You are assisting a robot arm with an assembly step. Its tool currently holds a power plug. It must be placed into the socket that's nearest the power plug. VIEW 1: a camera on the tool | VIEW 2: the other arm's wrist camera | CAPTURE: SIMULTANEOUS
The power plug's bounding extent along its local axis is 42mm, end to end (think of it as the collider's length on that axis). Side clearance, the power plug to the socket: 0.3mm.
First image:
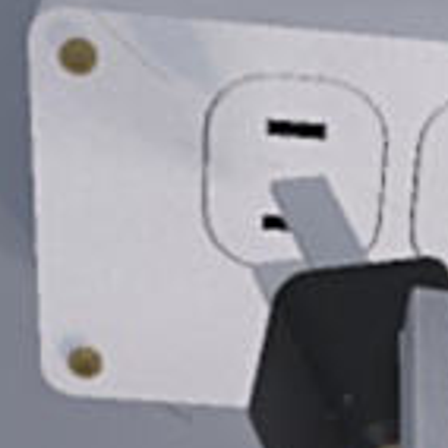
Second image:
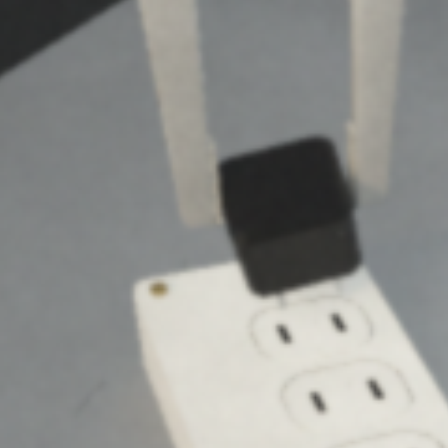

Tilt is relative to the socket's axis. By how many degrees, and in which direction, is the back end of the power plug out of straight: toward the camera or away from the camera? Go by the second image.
26°, toward the camera

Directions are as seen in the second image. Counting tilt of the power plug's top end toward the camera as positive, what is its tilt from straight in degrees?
26°

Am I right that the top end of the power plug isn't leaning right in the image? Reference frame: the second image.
Yes

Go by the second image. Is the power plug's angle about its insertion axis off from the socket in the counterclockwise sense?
No.
